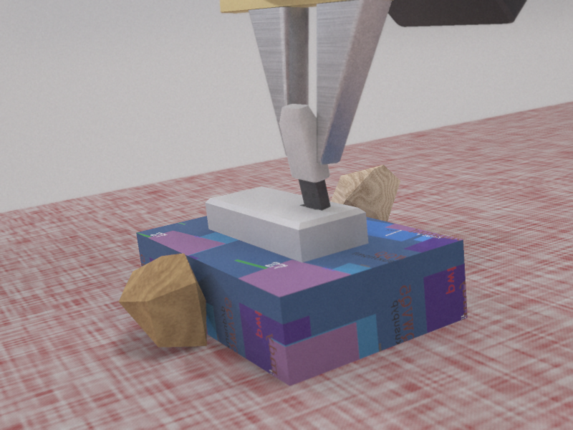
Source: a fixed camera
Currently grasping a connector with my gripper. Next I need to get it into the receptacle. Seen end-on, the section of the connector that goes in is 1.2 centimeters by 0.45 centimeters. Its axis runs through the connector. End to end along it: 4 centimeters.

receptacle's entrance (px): (313, 206)
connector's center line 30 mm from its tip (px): (300, 131)
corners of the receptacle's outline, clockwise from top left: (299, 205), (309, 202), (327, 207), (316, 209)
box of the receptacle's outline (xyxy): [299, 202, 327, 209]
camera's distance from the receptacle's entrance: 29.2 cm
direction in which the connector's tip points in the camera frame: [0.22, 0.92, 0.32]
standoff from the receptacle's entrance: 1 mm
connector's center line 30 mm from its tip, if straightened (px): (309, 128)
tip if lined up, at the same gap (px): (312, 204)
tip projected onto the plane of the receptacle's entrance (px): (317, 207)
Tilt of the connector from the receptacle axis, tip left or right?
right
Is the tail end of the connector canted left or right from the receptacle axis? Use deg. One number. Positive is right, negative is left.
-7
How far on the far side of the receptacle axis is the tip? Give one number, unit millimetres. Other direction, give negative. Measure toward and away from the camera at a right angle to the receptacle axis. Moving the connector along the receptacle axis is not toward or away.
-4
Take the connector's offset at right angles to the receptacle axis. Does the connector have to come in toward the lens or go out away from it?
out
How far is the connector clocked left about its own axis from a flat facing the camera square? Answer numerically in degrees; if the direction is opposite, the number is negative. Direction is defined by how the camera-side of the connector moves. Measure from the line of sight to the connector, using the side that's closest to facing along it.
-31
